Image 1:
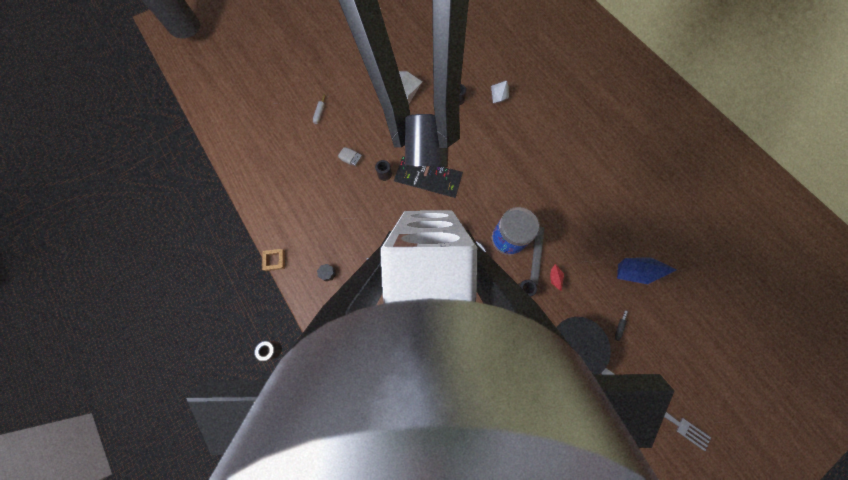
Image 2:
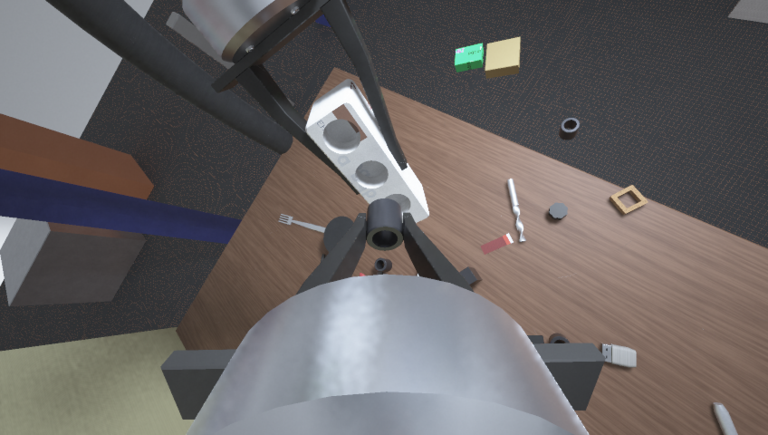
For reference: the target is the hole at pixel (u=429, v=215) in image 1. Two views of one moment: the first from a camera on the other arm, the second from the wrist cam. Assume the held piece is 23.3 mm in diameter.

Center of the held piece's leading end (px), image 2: (384, 211)
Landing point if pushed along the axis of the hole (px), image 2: (382, 185)
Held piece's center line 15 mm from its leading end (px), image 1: (427, 137)
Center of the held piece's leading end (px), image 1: (426, 166)
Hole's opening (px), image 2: (395, 205)

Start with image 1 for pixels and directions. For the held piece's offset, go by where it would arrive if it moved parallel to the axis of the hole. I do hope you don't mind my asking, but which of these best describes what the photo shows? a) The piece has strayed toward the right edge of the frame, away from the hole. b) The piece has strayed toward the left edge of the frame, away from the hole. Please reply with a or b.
b

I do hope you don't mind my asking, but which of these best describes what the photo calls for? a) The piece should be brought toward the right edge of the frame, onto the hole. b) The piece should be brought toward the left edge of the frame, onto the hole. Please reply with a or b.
a
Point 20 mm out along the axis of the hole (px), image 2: (398, 222)
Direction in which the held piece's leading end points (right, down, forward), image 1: [-0.03, 0.97, 0.22]

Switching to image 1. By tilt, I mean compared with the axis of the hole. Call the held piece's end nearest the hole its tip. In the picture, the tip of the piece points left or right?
left
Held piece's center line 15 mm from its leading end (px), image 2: (384, 227)
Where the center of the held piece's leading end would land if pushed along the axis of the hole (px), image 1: (427, 220)

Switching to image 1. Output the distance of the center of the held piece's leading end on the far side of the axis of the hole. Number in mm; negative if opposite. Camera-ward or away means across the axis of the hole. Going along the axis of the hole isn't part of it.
-23.5
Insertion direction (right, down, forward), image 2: [-0.07, -0.68, 0.73]
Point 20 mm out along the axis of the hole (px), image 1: (429, 183)
